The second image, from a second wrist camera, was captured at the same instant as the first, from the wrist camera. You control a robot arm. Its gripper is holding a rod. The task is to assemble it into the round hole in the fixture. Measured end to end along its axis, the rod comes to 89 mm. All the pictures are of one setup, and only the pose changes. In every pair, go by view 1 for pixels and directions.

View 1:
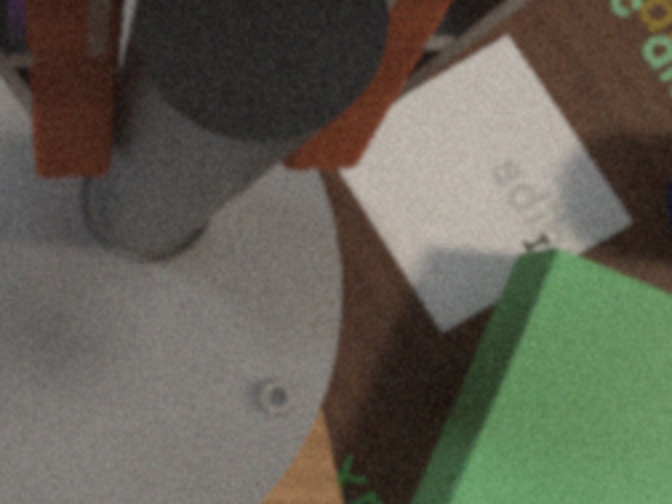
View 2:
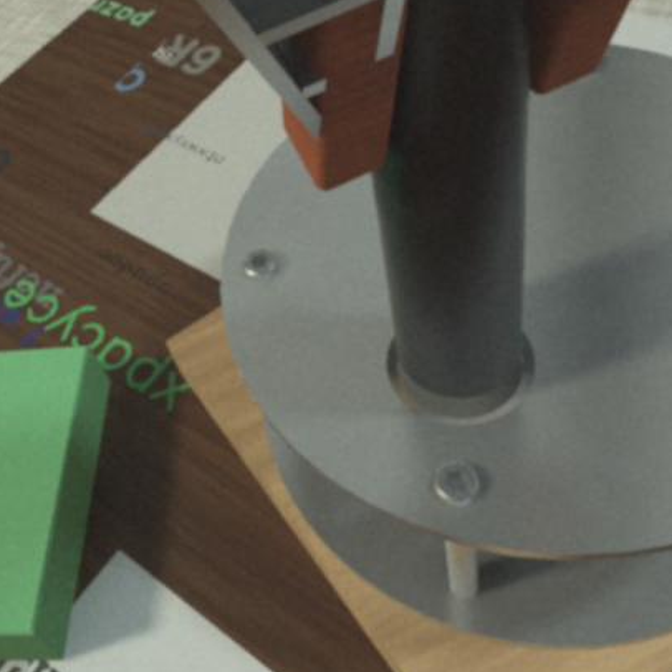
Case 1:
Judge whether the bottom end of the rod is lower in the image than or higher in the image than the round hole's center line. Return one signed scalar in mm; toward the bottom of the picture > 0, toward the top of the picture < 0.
0.0

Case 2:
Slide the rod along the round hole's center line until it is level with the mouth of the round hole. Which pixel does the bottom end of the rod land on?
(146, 197)

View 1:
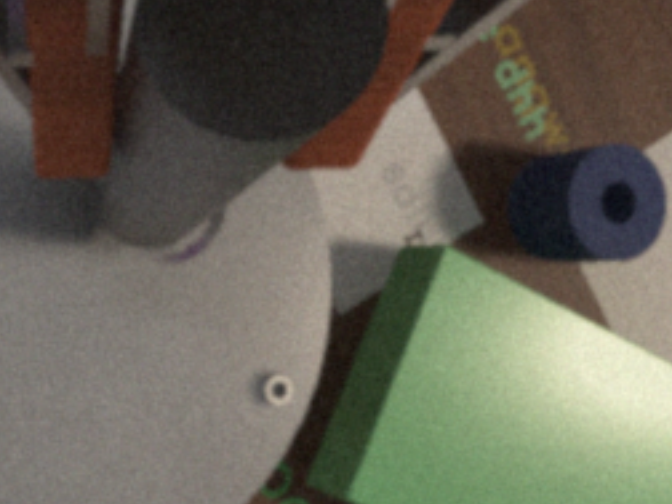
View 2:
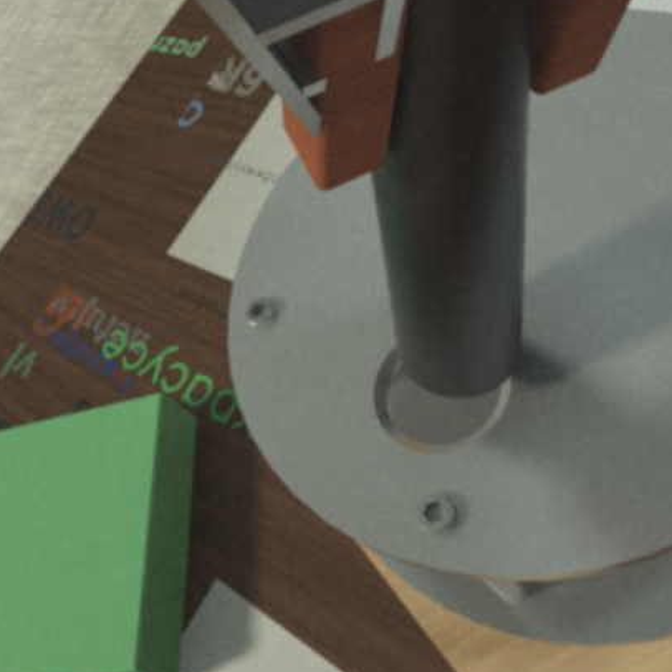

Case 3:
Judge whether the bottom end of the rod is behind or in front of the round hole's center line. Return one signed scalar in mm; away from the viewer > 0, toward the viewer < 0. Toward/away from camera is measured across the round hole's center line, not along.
-6.1

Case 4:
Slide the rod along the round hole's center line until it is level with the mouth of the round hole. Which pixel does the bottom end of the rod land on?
(133, 197)

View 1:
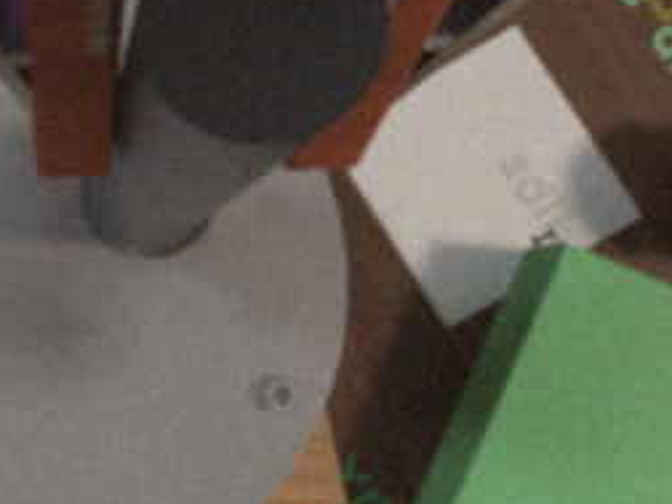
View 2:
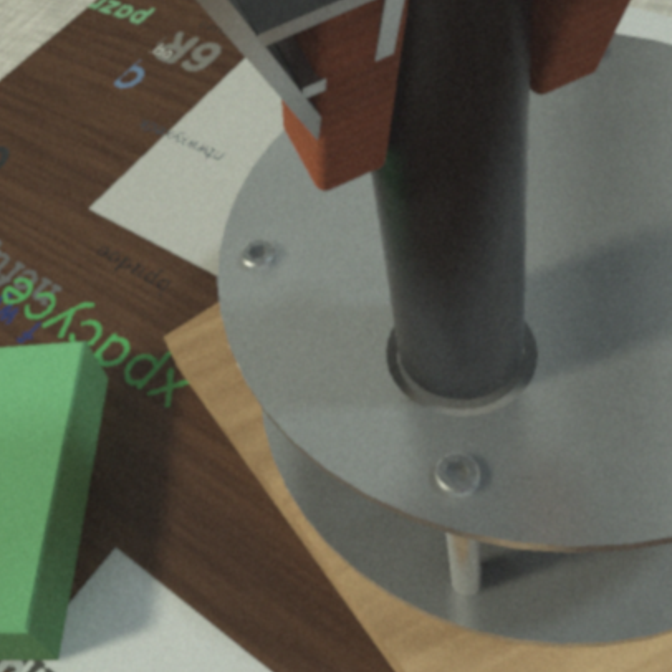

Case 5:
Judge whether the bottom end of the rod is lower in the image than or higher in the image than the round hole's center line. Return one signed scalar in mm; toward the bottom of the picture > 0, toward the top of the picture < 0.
0.1

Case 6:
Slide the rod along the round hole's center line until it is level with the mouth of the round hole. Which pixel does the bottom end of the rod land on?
(148, 192)

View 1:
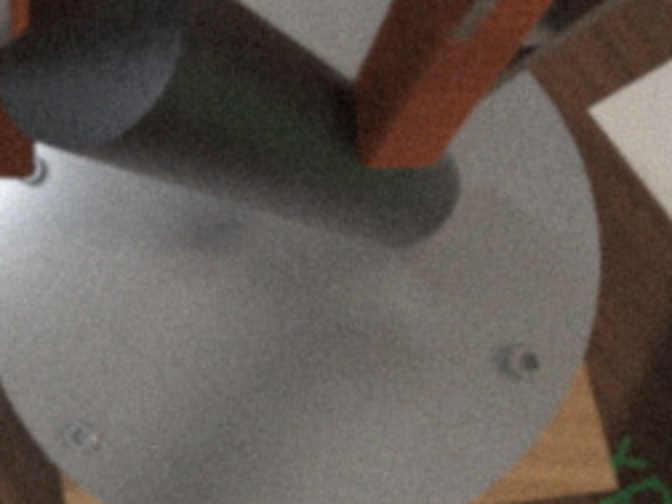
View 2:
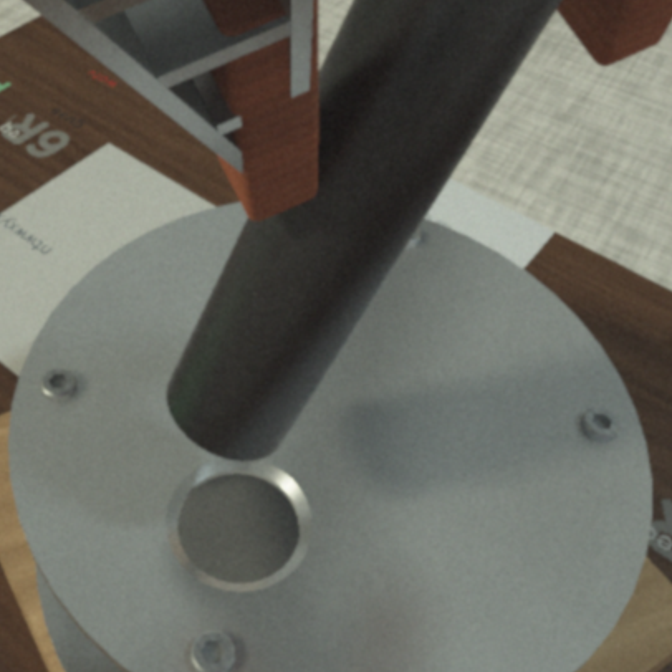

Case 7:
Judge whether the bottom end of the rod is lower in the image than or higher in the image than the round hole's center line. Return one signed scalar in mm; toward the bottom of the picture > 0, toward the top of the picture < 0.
7.0

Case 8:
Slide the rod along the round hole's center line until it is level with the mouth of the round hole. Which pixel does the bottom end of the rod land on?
(384, 207)

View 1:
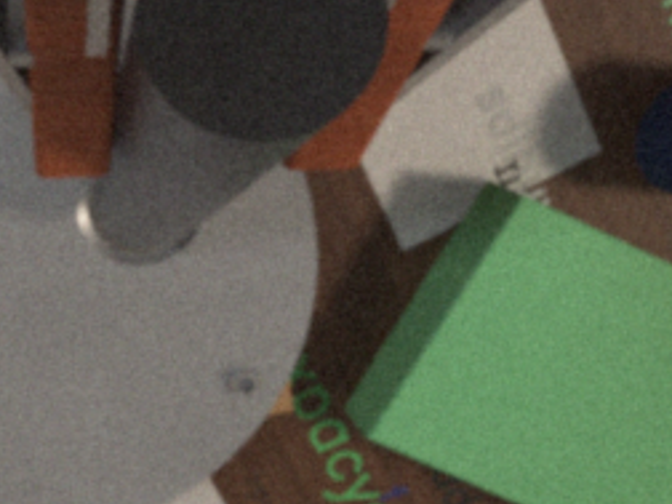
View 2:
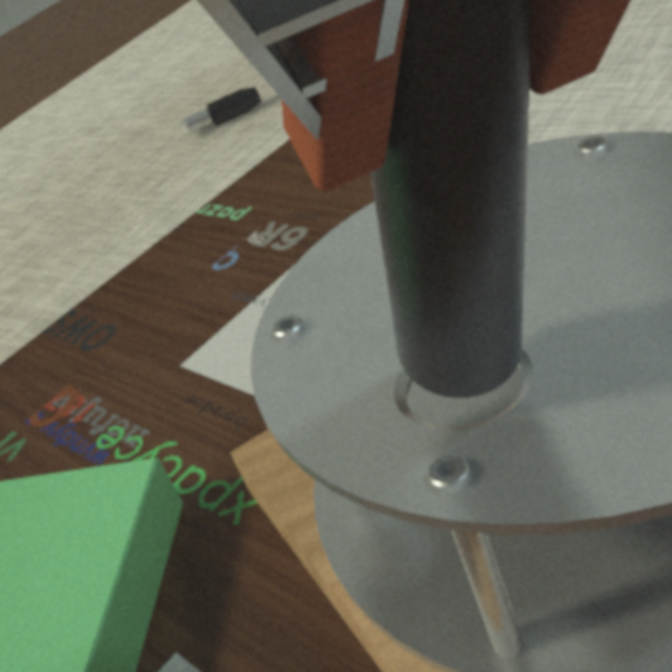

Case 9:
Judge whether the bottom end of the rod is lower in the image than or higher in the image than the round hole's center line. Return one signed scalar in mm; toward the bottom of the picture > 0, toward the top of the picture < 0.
-4.3

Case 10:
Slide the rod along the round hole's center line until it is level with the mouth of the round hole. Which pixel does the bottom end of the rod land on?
(141, 181)
